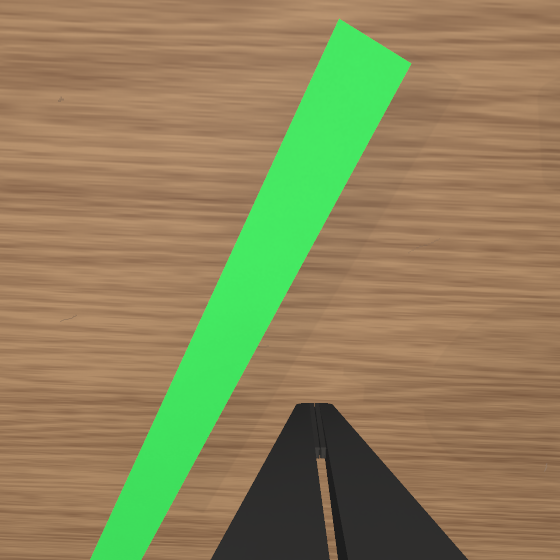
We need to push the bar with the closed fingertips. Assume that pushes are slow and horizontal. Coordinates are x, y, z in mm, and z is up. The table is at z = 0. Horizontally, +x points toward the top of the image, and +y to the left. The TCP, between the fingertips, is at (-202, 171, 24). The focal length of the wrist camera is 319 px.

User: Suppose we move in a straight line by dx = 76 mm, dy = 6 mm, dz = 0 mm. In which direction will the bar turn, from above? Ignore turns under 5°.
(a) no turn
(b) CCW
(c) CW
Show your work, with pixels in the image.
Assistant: The push goes from (313, 407) to (301, 165).
In the image, it goes mostly up.
The center of mass is at (213, 356). Projected to the push's height, it's at (207, 372).
The push's line passes right of the center of mass.
Pushing up, right of the center of mass, turns it counterclockwise.
Answer: b

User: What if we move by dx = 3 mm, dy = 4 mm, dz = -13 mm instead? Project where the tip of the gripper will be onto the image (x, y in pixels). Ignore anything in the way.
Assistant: (300, 374)

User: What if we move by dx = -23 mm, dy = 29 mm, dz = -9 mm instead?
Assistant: (234, 437)
